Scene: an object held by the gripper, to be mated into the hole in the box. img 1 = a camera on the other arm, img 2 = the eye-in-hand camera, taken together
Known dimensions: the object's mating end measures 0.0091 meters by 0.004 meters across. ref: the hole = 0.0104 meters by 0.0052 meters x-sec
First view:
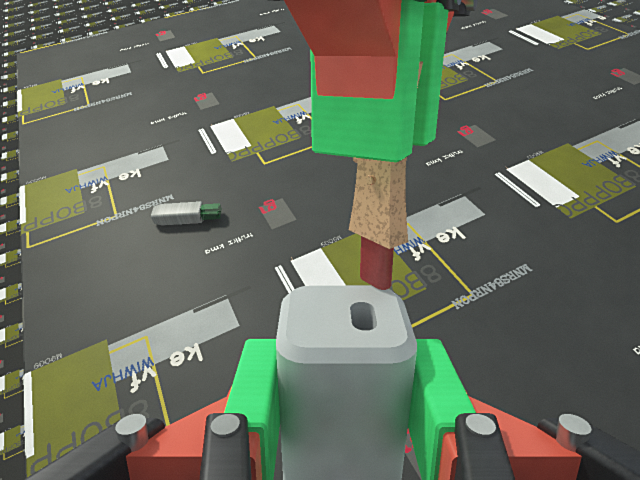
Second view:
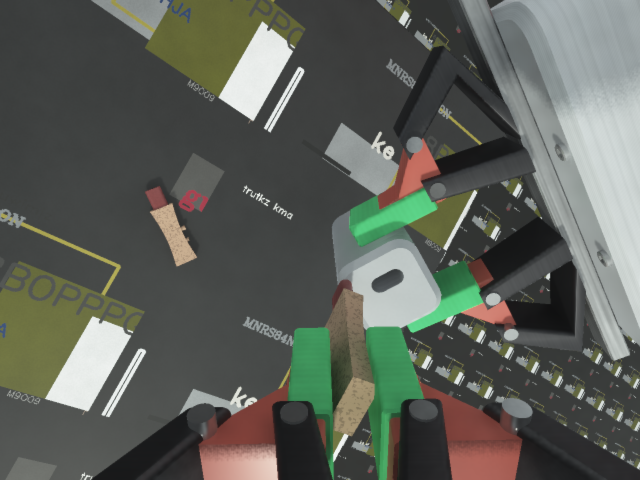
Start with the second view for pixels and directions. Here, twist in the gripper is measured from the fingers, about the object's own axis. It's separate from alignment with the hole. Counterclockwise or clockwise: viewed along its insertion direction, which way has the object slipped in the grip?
It has slipped clockwise in the grip.

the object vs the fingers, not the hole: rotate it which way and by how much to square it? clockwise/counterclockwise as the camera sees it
counterclockwise, 24°

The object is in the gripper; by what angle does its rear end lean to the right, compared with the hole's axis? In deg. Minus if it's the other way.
-1

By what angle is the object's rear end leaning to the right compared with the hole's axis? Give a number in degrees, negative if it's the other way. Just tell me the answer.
-1

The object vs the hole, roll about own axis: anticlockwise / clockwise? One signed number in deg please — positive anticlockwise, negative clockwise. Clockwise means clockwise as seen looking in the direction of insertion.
36

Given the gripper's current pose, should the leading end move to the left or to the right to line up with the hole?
right

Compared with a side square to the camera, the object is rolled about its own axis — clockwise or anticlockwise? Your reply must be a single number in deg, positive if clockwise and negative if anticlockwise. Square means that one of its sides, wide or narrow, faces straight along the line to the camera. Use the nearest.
29

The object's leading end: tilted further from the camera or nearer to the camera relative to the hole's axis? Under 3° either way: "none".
none

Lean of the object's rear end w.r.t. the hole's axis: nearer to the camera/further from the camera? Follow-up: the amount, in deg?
further, 1°
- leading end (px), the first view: [375, 281]
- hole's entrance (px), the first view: [363, 315]
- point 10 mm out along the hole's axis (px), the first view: [365, 274]
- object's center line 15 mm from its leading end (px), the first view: [378, 223]
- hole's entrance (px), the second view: [387, 281]
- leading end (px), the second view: [341, 291]
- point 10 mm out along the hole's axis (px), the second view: [393, 296]
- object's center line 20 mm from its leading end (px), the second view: [345, 327]
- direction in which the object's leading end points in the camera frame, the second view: [0.01, -0.35, 0.94]
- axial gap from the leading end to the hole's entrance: 0.2 mm
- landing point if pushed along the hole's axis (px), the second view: [341, 291]
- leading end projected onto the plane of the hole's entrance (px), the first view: [375, 282]

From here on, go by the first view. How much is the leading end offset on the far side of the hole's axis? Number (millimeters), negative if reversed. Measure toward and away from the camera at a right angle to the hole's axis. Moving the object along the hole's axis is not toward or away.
14.0
